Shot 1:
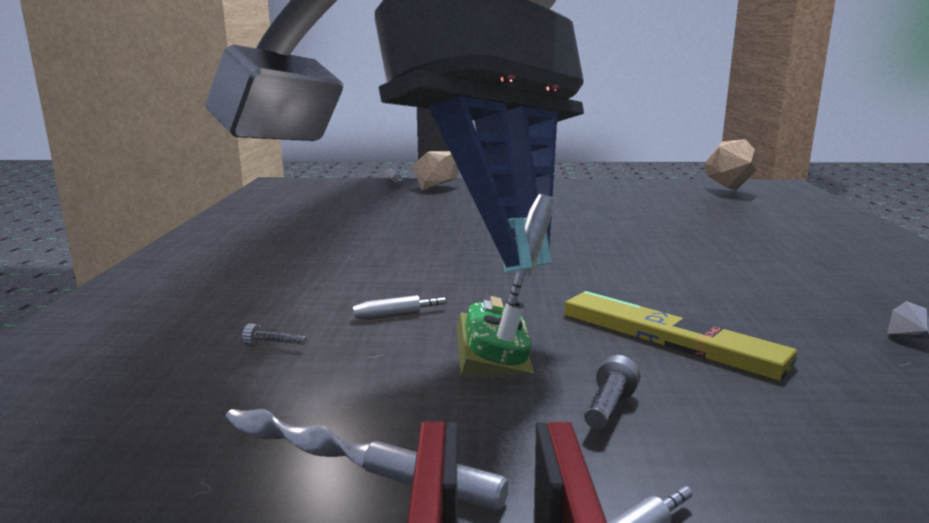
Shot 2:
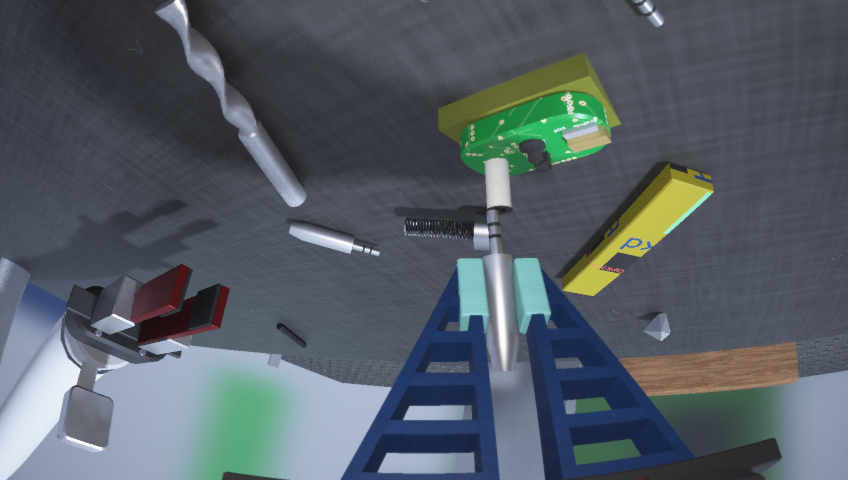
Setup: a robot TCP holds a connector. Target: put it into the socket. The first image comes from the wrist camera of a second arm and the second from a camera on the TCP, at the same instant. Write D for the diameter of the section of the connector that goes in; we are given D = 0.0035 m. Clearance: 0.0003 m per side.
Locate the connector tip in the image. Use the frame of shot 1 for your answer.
[511, 303]
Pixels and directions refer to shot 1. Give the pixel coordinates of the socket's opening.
[515, 304]
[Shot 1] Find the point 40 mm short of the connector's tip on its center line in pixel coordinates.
[541, 209]
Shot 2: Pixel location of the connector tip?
[492, 210]
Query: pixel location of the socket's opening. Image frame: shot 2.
[499, 210]
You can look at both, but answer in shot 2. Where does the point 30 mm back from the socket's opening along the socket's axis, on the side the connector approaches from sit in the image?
[503, 314]
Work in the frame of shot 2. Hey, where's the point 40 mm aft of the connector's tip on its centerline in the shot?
[503, 351]
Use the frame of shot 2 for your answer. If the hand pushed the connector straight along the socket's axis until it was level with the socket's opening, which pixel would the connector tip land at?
[492, 209]
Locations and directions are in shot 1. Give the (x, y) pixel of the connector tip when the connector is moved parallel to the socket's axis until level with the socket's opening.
[511, 304]
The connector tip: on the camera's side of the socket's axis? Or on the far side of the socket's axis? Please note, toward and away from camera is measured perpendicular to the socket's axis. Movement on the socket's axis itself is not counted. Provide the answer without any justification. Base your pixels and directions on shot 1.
camera's side
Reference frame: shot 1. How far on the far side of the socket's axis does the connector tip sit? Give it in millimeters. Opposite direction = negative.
-1.6
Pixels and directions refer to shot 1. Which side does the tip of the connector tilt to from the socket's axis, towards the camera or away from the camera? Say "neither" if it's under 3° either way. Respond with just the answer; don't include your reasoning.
neither
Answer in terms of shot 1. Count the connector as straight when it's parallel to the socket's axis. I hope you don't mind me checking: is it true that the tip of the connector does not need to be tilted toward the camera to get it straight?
Yes
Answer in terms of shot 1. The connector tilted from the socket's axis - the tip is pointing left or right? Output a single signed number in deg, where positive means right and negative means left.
-1
